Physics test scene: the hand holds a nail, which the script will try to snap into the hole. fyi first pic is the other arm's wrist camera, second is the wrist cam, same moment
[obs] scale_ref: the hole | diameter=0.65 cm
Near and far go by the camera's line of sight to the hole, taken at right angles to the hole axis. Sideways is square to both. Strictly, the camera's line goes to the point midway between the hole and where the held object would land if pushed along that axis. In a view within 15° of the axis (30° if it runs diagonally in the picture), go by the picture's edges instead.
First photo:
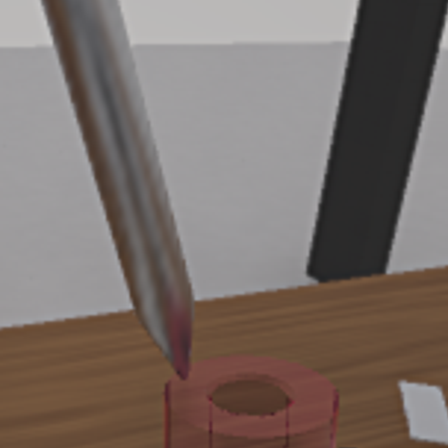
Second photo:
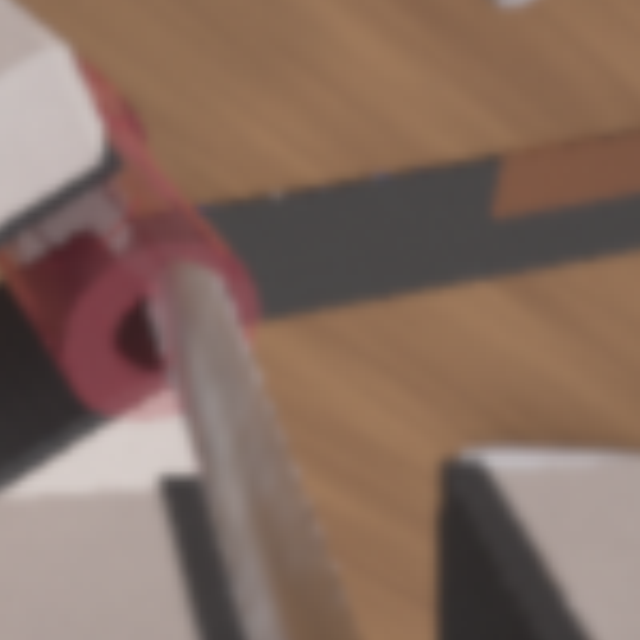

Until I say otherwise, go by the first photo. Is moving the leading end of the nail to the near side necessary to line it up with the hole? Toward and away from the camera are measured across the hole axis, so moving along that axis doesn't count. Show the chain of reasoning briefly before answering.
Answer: The first photo: tip at (184, 377), hole at (250, 393)
The second photo: tip at (174, 260), hole at (162, 333)
Let g be the gap along the axis, d the offset away from the first photo's camera, and s the offset to the right in the first photo
s ≈ -5.5 mm
In the first photo it looks 1.1 mm out along the axis: 0.88 g + 0.47 d + 0.02 s = 1.1
In the second photo it looks 3.6 mm across the axis (right is positive): 0.95 d - 0.3 s = 3.6
Solving: g = 0.3 mm, d = 2.1 mm
Final answer: Yes
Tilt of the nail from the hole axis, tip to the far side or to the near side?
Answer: Far side
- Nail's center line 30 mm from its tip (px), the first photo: (92, 45)
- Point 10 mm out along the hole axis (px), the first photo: (255, 282)
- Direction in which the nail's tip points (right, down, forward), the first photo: [0.29, 0.78, 0.55]
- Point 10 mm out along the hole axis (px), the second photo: (218, 410)
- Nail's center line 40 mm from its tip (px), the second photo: (271, 545)
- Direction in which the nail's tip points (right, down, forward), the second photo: [0.02, -0.34, 0.94]
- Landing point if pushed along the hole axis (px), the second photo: (172, 258)
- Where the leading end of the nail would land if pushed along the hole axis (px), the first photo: (184, 379)
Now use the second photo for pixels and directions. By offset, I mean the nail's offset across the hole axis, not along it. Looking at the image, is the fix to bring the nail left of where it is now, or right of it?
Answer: The fix is to bring it left.
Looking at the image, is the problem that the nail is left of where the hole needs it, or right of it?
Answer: It's right of it.
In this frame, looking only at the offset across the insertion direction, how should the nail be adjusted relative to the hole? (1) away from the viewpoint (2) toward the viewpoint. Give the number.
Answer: 1
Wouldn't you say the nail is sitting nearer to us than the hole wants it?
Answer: Yes
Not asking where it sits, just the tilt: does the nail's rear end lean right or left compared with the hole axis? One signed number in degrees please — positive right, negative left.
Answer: -7
